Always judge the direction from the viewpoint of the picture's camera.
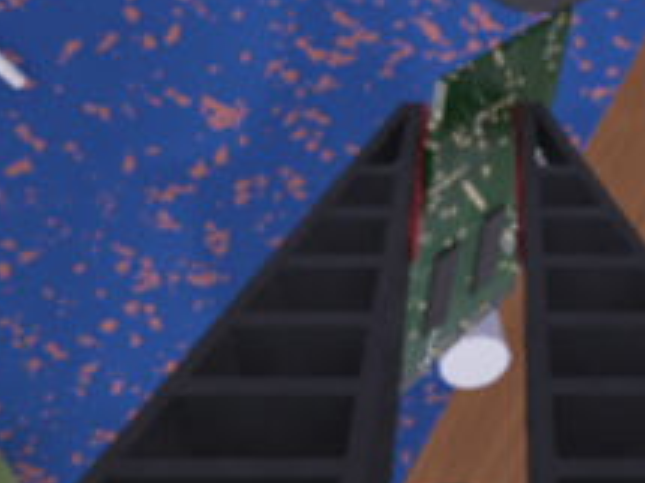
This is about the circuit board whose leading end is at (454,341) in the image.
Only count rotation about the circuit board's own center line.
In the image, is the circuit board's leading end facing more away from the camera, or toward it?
Away

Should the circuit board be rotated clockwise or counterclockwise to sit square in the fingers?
Counterclockwise
